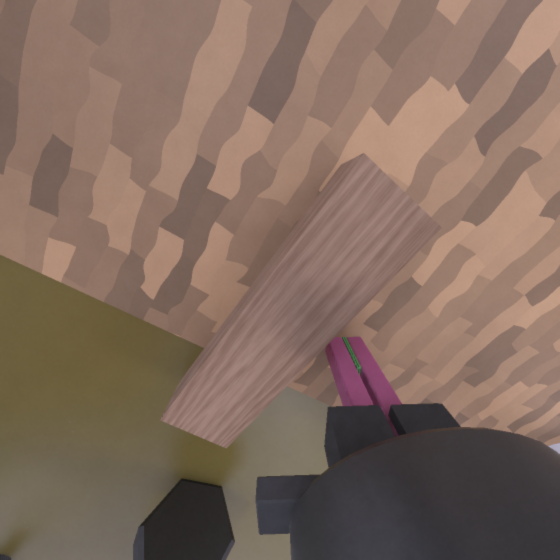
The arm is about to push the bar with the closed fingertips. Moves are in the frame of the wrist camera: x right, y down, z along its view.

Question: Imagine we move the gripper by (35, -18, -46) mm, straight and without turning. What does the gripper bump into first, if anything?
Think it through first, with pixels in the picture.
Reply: Path of the gripper's tip: (342, 344) to (464, 334)
Height above the table: 5 mm to 42 mm
Nothing is in the way.
Answer: Nothing
